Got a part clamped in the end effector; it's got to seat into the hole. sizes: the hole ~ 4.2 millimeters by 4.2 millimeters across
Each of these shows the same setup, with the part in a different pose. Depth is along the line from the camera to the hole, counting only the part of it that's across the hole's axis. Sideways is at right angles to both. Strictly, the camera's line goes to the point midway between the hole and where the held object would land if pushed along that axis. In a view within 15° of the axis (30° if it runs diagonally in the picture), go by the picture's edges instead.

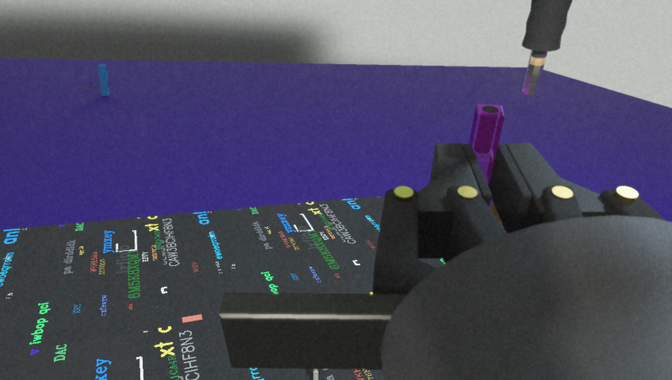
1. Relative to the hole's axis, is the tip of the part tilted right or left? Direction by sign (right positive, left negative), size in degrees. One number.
1

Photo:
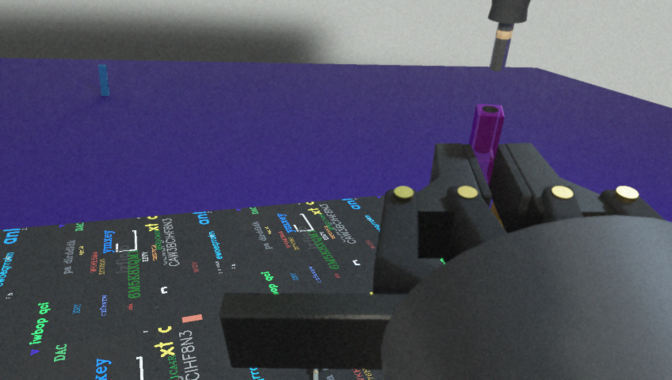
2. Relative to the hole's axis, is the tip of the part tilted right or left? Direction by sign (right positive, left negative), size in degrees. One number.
0

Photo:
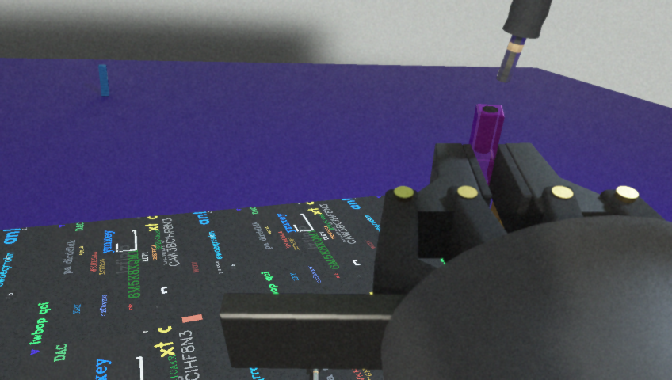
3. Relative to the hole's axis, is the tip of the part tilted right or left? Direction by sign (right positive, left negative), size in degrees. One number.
-8

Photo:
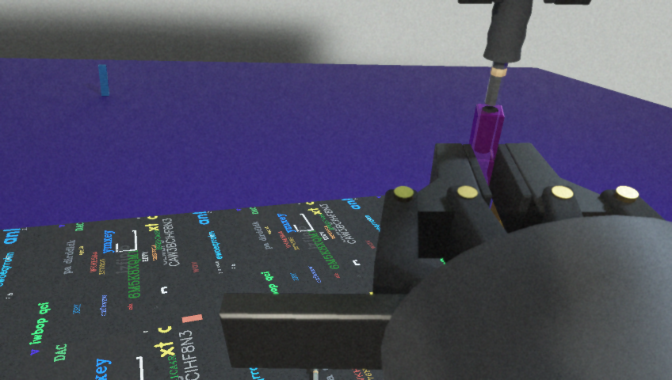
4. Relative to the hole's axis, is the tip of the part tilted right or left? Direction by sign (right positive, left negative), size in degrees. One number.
0

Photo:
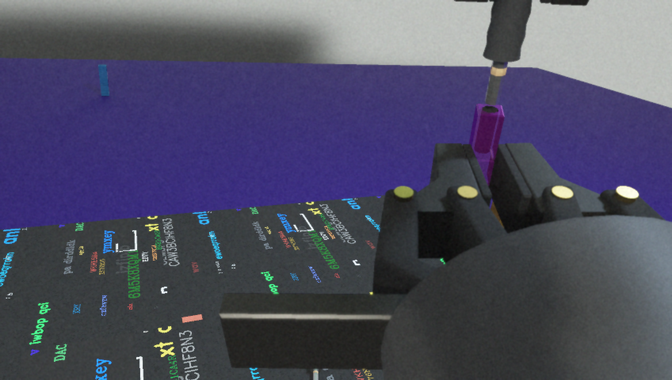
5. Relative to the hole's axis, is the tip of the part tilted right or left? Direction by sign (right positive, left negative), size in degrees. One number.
0

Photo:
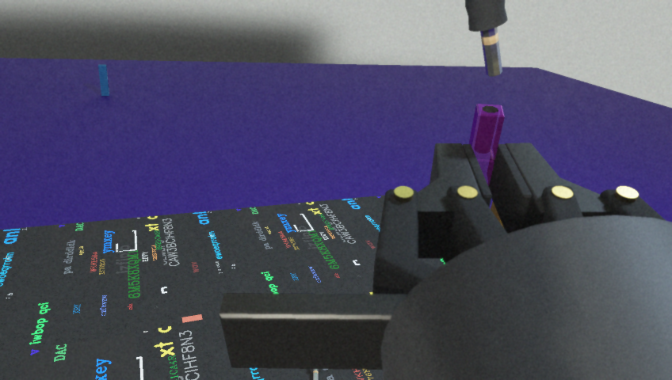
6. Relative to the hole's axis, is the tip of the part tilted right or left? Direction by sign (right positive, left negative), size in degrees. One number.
17

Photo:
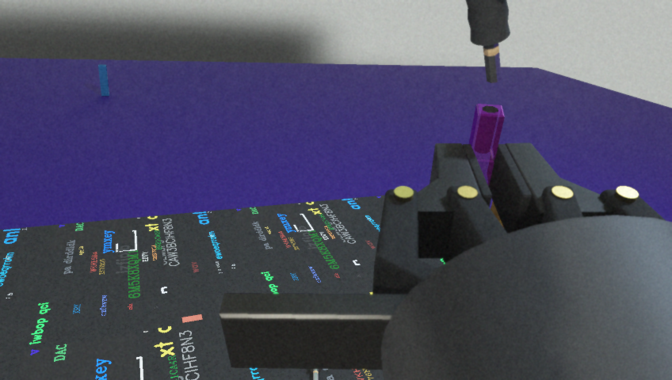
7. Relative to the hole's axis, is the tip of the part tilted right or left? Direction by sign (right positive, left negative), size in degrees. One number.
13

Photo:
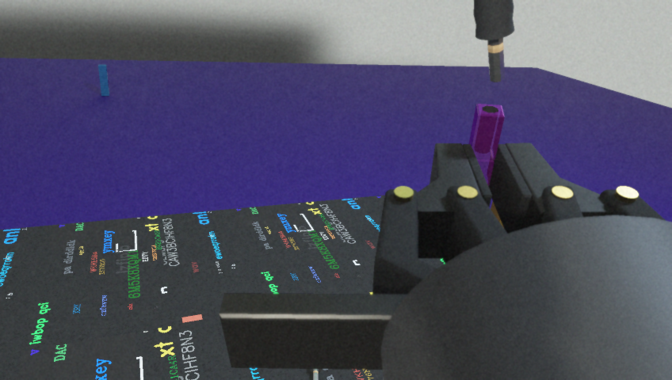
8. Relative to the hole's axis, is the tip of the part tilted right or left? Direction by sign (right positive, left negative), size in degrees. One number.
13
